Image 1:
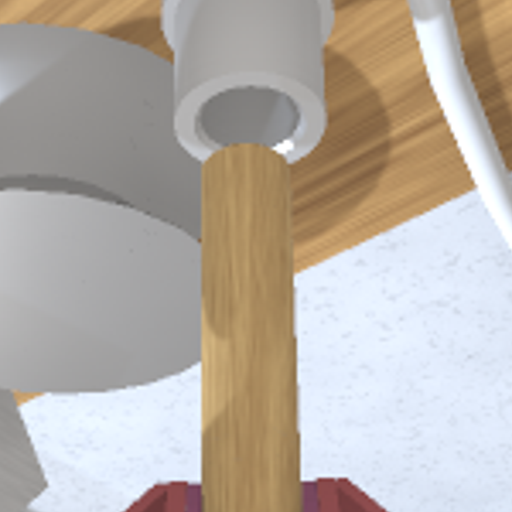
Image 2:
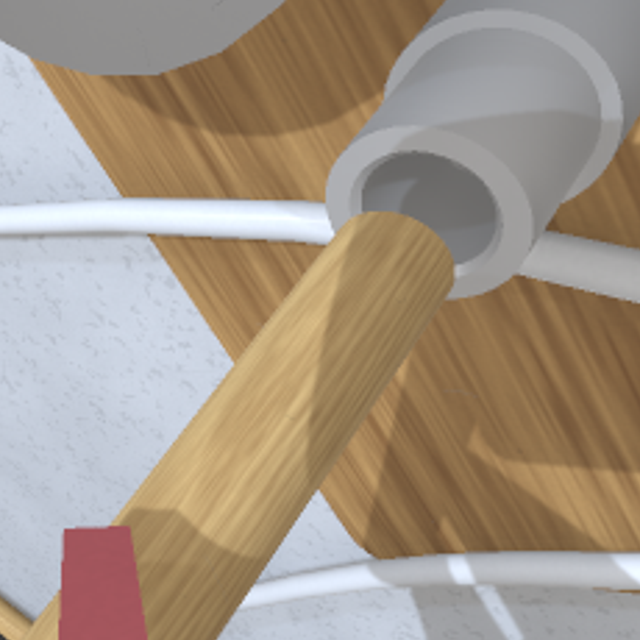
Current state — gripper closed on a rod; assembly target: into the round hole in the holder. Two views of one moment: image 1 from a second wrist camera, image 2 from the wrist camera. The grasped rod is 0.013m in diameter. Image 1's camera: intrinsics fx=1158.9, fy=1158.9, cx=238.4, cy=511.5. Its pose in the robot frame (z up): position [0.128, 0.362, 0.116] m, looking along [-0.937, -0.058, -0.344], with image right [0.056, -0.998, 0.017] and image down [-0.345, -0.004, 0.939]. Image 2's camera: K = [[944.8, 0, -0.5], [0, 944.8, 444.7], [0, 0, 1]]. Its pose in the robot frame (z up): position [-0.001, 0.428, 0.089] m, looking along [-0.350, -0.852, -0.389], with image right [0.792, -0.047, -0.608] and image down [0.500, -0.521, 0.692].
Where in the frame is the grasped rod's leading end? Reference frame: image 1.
(245, 167)

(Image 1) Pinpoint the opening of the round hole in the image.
(250, 124)

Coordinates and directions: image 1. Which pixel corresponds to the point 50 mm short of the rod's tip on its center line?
(251, 486)

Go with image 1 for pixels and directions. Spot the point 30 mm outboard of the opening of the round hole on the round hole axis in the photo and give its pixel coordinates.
(254, 302)

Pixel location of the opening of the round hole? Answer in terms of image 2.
(422, 217)

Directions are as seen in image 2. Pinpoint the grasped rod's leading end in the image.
(396, 257)

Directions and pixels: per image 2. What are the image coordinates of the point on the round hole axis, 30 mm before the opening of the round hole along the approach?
(288, 402)

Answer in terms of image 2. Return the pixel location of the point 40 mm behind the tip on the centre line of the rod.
(196, 533)

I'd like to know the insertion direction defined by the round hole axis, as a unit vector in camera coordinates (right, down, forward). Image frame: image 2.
[0.61, -0.69, 0.39]

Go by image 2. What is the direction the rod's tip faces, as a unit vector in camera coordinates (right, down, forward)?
[0.61, -0.69, 0.39]

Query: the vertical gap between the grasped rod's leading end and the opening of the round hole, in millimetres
7.8 mm

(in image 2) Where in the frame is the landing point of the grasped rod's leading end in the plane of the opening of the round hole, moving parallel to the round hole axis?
(427, 213)

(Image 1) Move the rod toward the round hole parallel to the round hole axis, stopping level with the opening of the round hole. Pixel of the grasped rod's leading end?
(244, 123)

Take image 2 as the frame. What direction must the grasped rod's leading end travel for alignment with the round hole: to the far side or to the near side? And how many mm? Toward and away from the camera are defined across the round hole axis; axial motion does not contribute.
far side, 0.9 mm

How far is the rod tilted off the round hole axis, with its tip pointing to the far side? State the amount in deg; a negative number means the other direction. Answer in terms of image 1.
0

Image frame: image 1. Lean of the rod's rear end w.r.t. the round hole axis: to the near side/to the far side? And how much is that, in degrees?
0 degrees
